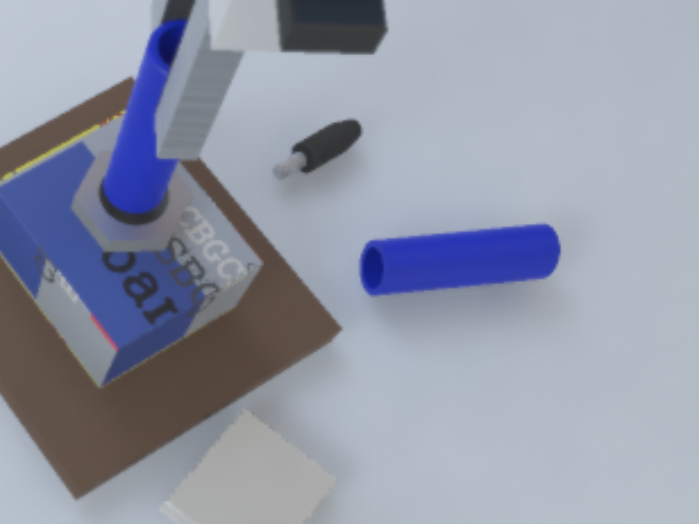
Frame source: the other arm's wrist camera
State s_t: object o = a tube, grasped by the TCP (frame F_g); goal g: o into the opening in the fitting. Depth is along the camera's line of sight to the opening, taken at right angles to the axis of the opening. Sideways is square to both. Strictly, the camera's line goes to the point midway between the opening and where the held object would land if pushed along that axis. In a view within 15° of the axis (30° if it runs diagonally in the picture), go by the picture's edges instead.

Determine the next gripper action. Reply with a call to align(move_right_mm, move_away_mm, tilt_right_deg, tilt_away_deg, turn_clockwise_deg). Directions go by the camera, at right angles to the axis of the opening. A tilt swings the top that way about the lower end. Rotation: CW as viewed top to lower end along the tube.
align(0.7, -0.8, 0, 0, 0)
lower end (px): (134, 186)
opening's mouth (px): (134, 194)
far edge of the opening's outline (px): (144, 166)
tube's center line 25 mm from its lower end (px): (154, 131)
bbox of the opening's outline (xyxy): [98, 164, 169, 225]
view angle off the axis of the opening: 35°
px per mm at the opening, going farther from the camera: 3.0
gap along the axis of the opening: 2.5 mm
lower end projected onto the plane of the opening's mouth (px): (132, 191)
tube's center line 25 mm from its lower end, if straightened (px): (154, 131)
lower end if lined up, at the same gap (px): (135, 189)
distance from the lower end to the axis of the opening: 1.1 mm
